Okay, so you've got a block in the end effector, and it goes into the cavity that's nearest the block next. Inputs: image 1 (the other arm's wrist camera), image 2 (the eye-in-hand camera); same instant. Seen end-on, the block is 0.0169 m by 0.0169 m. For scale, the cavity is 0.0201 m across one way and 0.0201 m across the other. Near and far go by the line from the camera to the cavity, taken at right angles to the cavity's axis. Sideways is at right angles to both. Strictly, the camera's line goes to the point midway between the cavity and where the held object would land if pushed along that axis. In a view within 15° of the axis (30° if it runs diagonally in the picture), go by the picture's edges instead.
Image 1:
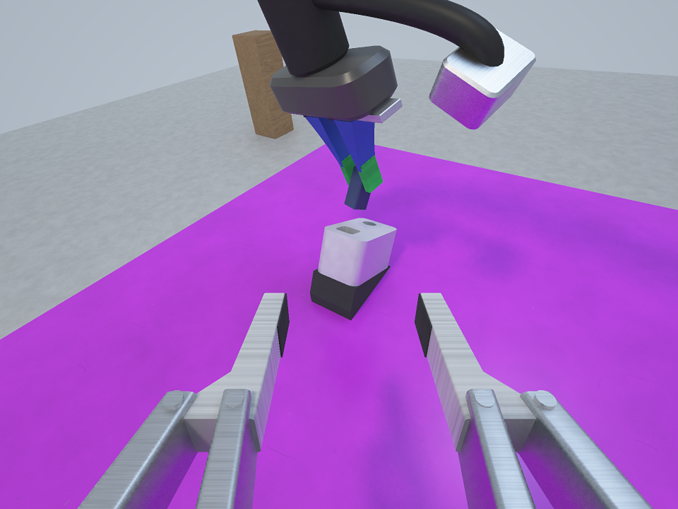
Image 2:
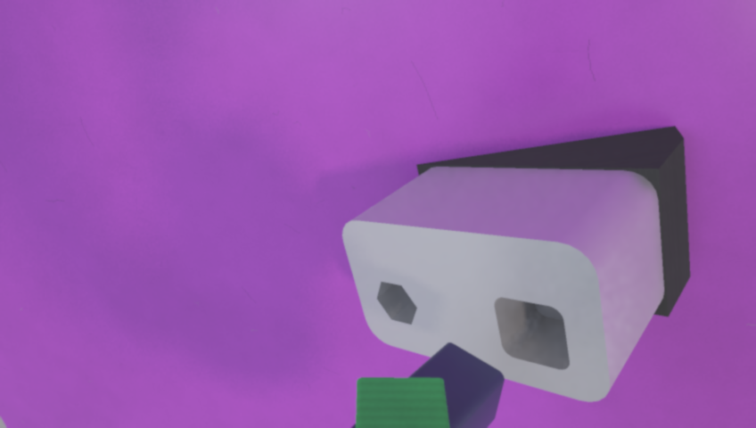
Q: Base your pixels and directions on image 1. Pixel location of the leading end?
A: x=354, y=206
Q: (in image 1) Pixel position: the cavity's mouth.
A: x=348, y=230
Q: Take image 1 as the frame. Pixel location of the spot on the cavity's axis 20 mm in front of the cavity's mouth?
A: x=351, y=210
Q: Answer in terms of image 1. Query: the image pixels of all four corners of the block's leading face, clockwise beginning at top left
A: x=343, y=203, x=355, y=204, x=366, y=210, x=354, y=209
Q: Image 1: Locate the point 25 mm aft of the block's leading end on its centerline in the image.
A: x=361, y=181
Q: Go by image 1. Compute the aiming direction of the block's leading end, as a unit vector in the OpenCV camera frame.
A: [-0.25, 0.90, 0.37]
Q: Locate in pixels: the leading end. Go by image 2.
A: x=470, y=381
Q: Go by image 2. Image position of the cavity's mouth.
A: x=530, y=333
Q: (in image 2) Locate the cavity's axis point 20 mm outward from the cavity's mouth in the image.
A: x=494, y=378
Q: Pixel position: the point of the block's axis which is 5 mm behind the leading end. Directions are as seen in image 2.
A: x=459, y=392
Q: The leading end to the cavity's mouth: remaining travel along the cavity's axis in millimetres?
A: 23.1 mm
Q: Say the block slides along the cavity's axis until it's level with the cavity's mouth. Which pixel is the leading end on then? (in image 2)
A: x=514, y=329
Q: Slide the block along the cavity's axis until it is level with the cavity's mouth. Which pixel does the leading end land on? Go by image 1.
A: x=350, y=229
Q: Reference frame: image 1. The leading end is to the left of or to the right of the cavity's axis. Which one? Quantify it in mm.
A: right, 2.3 mm
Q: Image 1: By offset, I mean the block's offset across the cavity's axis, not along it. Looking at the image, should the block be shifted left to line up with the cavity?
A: Yes
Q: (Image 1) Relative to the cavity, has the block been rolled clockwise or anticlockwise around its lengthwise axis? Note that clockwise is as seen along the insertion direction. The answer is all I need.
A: clockwise
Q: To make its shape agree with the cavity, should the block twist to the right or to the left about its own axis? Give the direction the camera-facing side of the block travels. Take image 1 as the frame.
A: right
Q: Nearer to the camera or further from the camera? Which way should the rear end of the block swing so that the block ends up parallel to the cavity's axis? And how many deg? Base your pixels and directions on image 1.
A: further, 2°
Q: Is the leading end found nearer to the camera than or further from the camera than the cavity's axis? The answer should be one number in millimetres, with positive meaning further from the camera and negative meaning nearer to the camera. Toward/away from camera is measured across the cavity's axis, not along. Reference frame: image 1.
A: +4.5
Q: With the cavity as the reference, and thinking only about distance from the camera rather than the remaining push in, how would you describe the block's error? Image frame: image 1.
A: Further from the camera than the target
